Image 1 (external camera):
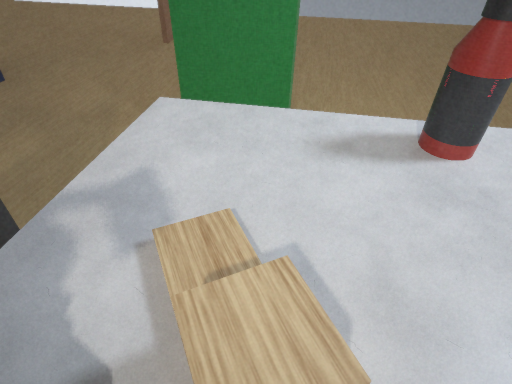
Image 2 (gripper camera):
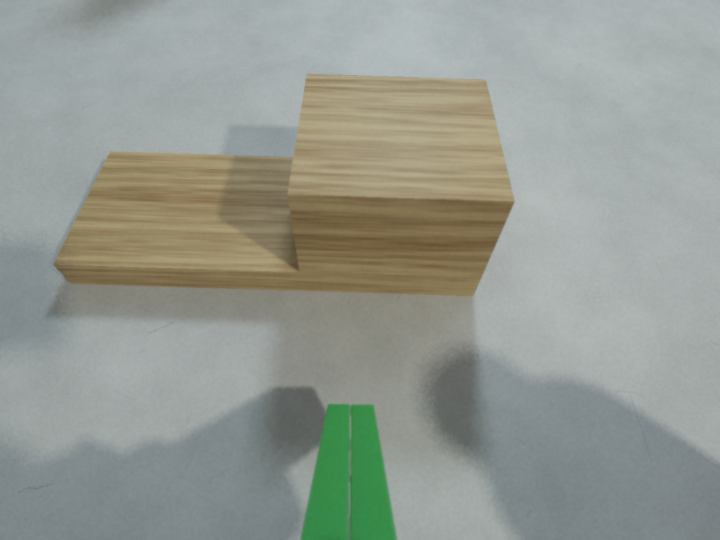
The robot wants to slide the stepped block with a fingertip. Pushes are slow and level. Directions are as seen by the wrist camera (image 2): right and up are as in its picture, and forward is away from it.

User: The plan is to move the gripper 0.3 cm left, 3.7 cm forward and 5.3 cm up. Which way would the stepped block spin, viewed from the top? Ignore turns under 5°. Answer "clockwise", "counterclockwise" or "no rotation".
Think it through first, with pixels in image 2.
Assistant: The push goes from (350, 426) to (344, 222).
In image 2, it goes mostly up.
The center of mass is at (341, 195). Projected to the push's height, it's at (341, 200).
The push's line passes through the center of mass.
Pushing up, through the center of mass, slides it with almost no turn.
Answer: no rotation
